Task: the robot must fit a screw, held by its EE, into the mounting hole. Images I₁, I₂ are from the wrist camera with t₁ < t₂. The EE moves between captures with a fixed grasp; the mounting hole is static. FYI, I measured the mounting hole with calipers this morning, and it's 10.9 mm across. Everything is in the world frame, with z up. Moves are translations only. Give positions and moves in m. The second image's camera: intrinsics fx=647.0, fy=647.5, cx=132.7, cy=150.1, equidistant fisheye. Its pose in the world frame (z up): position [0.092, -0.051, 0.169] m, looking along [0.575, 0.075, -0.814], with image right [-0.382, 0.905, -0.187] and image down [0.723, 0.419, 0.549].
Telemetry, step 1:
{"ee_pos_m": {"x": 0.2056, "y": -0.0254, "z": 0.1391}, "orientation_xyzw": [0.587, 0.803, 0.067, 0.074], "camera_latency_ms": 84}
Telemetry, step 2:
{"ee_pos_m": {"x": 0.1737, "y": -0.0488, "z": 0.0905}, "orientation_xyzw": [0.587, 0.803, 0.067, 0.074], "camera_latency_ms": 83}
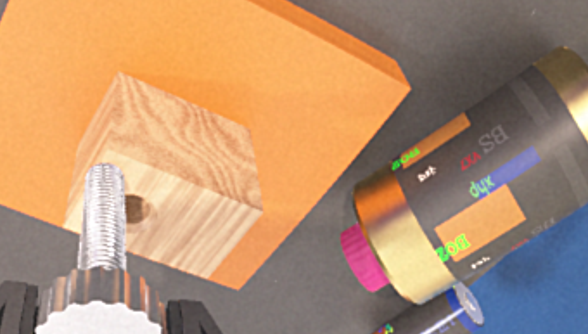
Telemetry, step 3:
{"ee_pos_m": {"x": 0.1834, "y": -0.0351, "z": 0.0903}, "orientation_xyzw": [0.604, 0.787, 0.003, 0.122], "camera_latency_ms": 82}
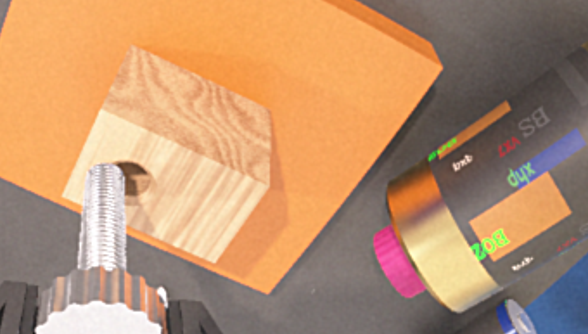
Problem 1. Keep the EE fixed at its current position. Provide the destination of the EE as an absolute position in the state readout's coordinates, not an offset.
{"x": 0.1834, "y": -0.0351, "z": 0.0903}
